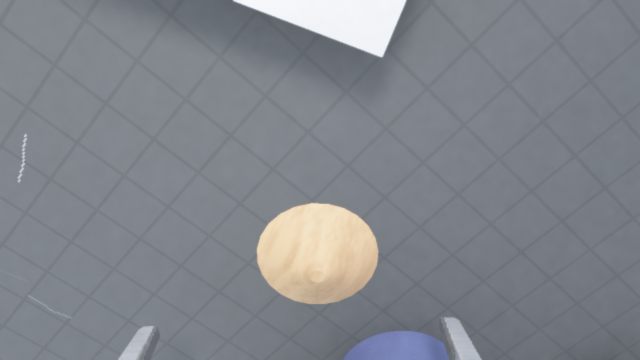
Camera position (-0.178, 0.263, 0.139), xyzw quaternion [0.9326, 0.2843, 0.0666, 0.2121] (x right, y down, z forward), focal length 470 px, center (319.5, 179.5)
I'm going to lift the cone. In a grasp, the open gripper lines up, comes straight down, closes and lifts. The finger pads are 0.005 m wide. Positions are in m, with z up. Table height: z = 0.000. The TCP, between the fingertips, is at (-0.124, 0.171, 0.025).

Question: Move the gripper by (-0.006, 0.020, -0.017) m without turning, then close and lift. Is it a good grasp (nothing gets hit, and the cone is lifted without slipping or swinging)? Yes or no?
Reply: No
